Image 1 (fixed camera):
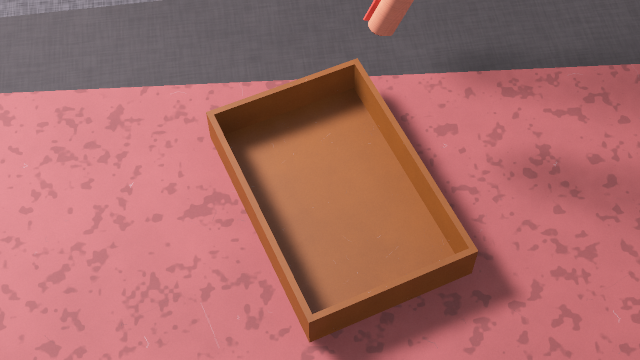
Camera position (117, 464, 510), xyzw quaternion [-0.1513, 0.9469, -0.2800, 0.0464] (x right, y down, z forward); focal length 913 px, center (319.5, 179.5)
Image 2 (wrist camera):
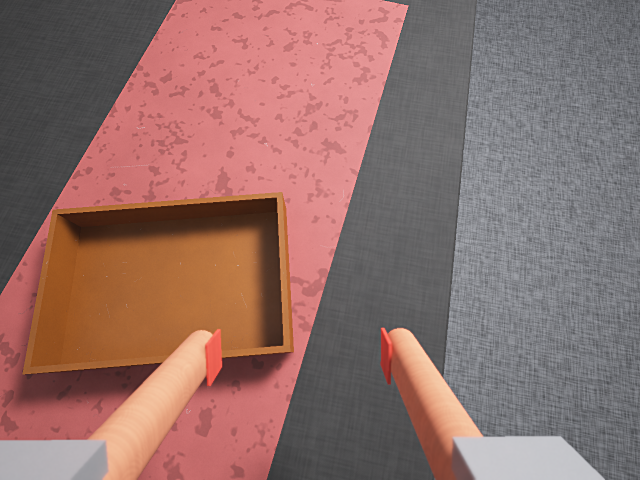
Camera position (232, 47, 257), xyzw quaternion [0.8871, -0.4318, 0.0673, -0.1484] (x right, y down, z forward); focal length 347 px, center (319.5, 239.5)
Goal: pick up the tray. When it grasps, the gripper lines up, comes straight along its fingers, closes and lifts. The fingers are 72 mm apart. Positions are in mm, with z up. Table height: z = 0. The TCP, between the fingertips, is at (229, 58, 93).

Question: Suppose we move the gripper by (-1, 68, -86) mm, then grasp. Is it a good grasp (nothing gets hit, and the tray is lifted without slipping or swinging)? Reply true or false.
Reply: false
